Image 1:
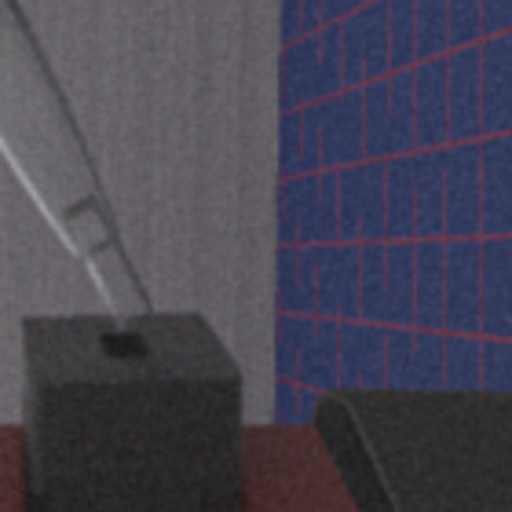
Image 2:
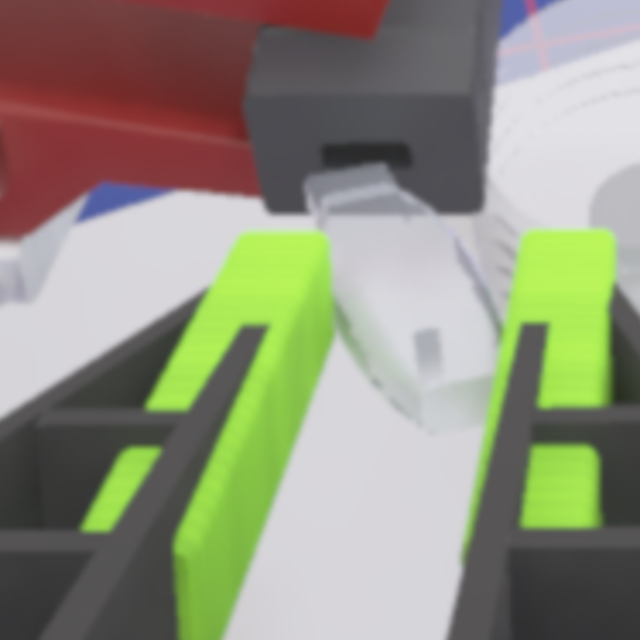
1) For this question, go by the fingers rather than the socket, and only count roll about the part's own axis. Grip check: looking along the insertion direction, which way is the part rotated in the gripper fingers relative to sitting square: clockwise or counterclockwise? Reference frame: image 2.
Counterclockwise

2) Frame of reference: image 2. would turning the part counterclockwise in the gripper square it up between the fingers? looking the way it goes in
no

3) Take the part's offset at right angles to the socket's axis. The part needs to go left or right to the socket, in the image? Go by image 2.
Right

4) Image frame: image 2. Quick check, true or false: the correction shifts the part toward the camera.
True

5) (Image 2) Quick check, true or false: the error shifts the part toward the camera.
False

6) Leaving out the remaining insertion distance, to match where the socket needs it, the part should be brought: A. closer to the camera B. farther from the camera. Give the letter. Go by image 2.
A

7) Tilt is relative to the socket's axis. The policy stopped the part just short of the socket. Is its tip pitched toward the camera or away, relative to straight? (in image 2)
Its tip is pitched away from the camera.

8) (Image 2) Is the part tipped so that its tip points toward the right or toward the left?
Its tip points toward the left.

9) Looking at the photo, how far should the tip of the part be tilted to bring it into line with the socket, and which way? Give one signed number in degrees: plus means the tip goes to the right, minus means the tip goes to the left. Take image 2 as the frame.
13.0°
